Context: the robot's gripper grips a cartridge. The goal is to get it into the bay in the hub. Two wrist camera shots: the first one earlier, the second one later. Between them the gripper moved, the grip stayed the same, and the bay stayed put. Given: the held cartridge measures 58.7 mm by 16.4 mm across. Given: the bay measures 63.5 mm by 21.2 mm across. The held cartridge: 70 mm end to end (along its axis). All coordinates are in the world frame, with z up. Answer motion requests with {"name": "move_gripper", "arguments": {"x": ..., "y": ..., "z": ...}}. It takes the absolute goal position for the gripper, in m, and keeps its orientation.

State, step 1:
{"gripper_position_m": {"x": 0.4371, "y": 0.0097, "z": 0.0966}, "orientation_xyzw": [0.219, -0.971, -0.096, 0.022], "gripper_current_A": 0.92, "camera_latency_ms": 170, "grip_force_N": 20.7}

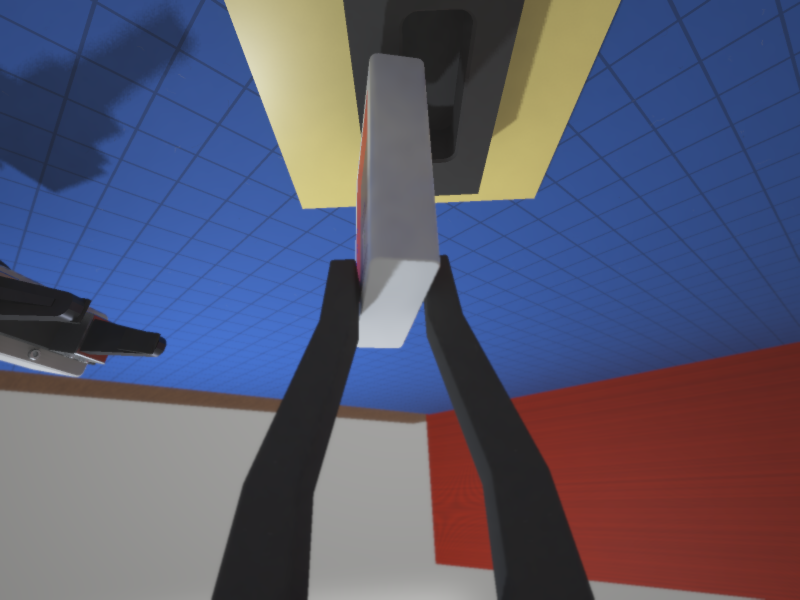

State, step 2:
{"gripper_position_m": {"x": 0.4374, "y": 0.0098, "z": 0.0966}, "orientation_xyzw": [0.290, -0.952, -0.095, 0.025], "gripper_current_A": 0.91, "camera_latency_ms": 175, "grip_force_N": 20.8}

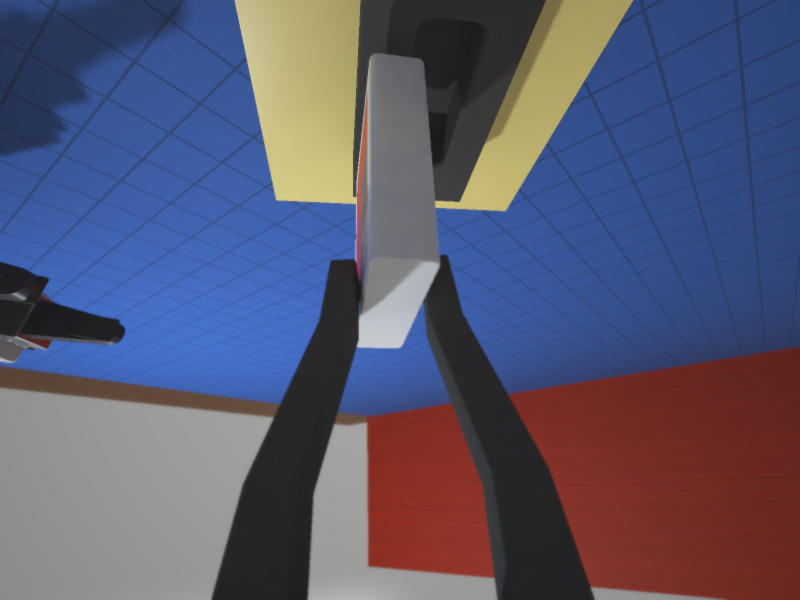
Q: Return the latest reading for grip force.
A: 20.8 N
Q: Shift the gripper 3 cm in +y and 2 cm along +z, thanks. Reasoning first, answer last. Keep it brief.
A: Now at {"x": 0.4374, "y": 0.0098, "z": 0.0966}
Move by {"x": 0.0000, "y": 0.0300, "z": 0.0200}
x: 0.4374 + 0.0000 = 0.4374
y: 0.0098 + 0.0300 = 0.0398
z: 0.0966 + 0.0200 = 0.1166
Answer: {"name": "move_gripper", "arguments": {"x": 0.4374, "y": 0.0398, "z": 0.1166}}
